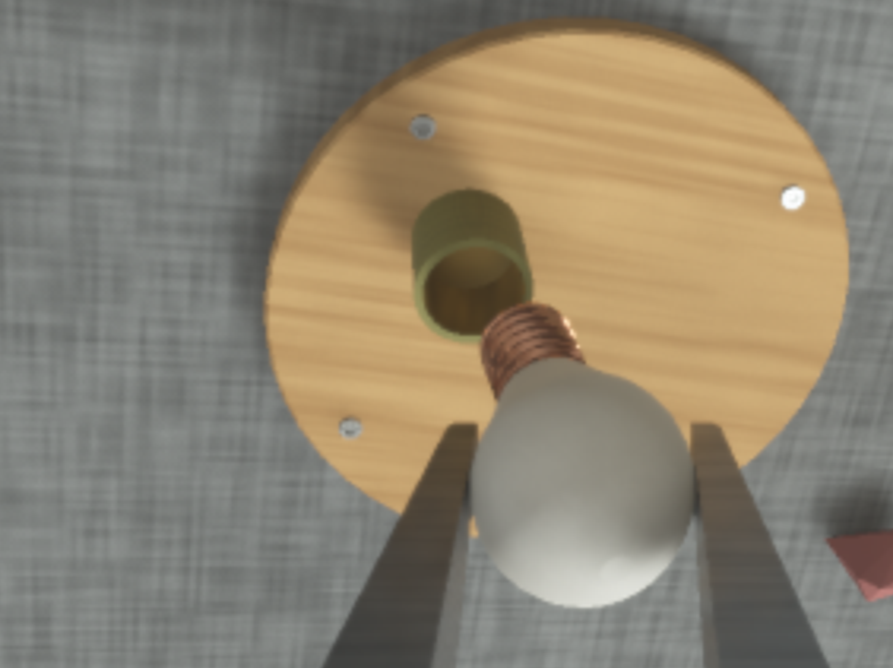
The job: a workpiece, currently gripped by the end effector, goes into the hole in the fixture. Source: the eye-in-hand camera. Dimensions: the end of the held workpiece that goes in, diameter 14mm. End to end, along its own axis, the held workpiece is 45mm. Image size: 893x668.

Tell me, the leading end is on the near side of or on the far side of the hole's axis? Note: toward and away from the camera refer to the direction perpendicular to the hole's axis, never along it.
Far side
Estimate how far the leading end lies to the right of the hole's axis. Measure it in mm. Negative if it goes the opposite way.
6.0
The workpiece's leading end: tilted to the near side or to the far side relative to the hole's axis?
Near side
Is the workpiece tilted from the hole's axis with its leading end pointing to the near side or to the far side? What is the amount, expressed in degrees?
4 degrees to the near side
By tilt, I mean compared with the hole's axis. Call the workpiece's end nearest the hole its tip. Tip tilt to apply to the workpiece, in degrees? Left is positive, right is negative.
-7°
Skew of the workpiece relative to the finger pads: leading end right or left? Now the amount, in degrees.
17 degrees left
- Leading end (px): (523,339)
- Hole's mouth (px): (474,292)
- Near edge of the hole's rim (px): (466,248)
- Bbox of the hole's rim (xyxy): [422, 247, 524, 336]
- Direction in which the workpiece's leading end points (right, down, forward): [-0.30, -0.42, 0.86]
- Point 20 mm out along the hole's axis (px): (484,369)
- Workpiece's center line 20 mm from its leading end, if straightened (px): (540,424)
